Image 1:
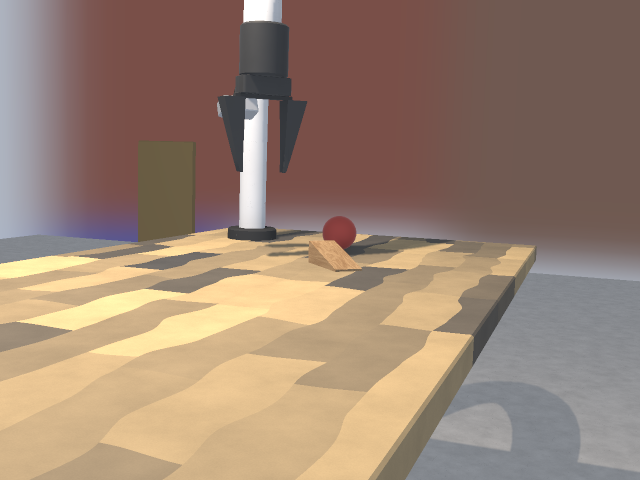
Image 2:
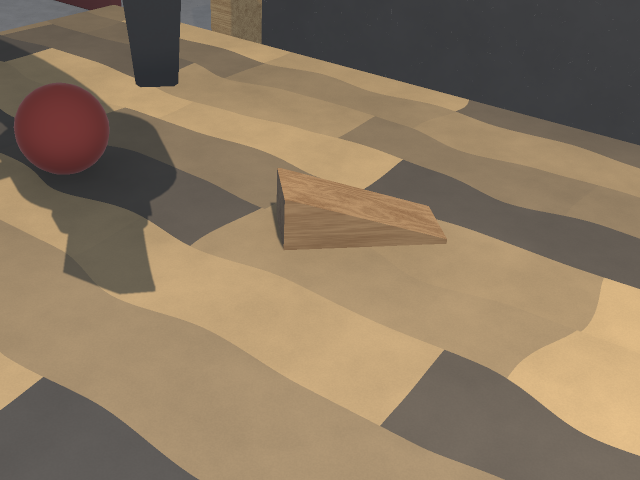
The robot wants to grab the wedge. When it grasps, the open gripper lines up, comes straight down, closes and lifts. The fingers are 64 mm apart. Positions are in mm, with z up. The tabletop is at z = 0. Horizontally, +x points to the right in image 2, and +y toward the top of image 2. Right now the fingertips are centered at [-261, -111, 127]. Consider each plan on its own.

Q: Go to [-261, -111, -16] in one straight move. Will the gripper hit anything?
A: Yes.

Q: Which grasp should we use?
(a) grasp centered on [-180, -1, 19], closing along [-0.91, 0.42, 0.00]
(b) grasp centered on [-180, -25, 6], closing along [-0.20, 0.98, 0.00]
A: (b)

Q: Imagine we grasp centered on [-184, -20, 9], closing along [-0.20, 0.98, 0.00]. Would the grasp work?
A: Yes.

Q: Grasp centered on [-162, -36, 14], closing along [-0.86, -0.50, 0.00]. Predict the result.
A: A finger hits the wedge on the way in.

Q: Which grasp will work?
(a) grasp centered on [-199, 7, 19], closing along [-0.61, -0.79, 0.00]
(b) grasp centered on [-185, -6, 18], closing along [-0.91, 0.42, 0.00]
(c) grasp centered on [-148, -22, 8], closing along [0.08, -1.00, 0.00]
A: (c)

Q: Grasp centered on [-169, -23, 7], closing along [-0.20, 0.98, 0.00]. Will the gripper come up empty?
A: No

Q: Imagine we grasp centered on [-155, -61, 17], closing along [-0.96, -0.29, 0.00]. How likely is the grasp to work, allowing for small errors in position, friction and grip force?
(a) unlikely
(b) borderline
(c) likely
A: a

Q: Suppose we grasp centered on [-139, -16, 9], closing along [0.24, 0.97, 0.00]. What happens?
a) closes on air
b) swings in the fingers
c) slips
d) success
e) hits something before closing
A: c

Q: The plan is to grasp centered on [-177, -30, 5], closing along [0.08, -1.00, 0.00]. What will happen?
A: It's held firmly, and lifts cleanly.

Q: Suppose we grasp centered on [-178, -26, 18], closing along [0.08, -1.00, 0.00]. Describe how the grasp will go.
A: It's held firmly, and lifts cleanly.
